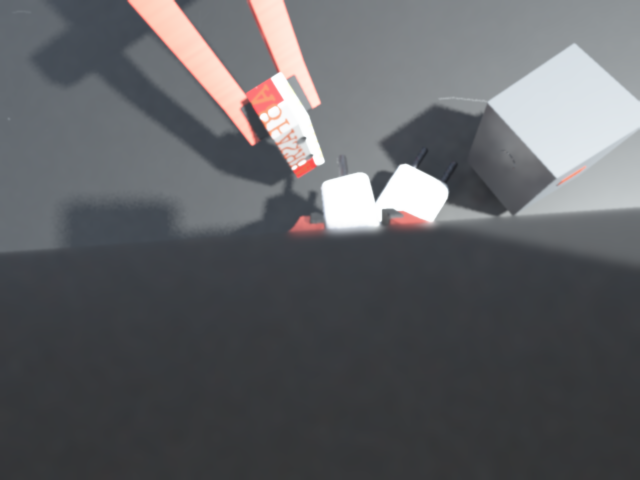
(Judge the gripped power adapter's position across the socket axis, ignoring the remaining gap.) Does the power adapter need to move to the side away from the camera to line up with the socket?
No
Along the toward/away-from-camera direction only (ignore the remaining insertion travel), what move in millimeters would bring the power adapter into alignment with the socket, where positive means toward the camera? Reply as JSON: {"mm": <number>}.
{"mm": 11.5}
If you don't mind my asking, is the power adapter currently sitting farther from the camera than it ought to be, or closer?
farther
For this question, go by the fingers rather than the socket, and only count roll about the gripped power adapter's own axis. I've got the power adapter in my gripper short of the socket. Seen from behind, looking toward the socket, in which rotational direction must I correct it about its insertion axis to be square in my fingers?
Clockwise
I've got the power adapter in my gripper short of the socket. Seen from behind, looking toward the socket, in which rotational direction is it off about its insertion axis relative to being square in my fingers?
Counter-clockwise
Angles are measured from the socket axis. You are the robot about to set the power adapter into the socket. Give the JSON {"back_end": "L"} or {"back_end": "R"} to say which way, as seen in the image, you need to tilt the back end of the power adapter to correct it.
{"back_end": "R"}
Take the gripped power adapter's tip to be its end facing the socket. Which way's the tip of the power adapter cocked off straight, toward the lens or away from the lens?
Away
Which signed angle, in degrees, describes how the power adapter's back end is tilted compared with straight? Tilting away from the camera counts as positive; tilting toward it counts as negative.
-27°
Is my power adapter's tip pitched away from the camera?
Yes.
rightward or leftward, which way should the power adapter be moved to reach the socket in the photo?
leftward
